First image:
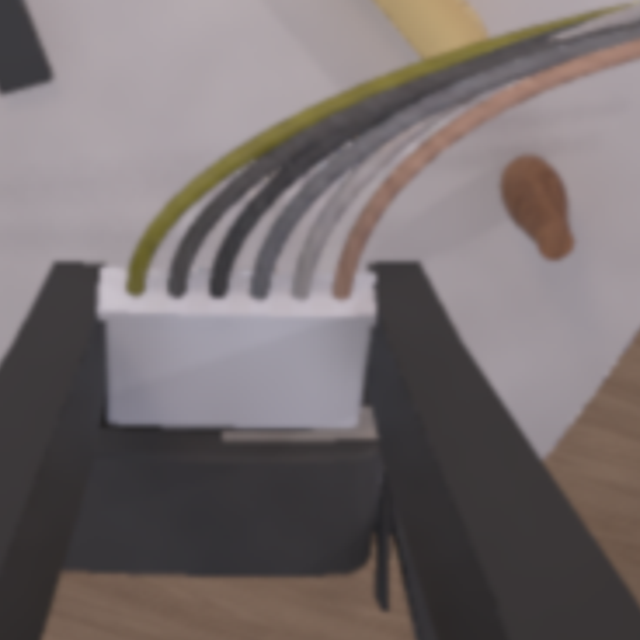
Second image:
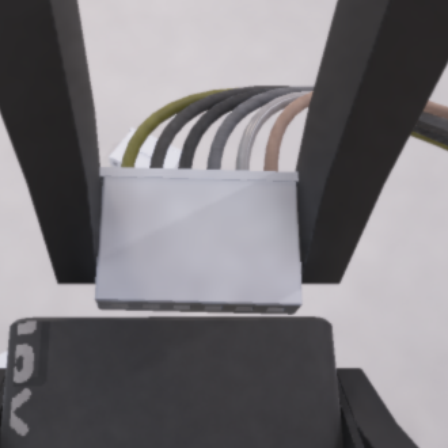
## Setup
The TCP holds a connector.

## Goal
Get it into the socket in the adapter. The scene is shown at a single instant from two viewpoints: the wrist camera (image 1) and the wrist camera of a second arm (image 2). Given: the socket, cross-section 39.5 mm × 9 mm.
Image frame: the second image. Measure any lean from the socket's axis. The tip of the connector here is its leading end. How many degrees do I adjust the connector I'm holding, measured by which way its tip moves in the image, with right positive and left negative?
1.5°
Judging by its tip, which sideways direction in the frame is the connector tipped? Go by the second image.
Left
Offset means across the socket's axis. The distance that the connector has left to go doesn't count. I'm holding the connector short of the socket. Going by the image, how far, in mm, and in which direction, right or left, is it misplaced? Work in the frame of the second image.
7 mm, right
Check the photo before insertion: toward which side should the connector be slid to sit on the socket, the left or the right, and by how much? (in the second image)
The left, 7 mm
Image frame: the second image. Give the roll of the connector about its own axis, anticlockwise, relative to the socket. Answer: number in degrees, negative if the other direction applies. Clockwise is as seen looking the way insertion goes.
0.6
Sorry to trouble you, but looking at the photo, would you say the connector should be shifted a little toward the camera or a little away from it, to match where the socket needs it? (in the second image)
away
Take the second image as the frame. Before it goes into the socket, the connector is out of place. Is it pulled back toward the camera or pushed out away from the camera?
Pulled back
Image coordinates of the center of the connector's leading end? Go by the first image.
[233, 407]
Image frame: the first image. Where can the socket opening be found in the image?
[191, 409]
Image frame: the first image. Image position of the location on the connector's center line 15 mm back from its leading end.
[236, 347]
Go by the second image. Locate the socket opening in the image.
[163, 326]
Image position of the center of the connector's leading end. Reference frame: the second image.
[197, 307]
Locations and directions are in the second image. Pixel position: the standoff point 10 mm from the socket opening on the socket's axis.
[163, 276]
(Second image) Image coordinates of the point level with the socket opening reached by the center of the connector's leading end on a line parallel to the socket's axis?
[198, 324]
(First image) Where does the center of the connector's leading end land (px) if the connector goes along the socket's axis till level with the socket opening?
[233, 419]
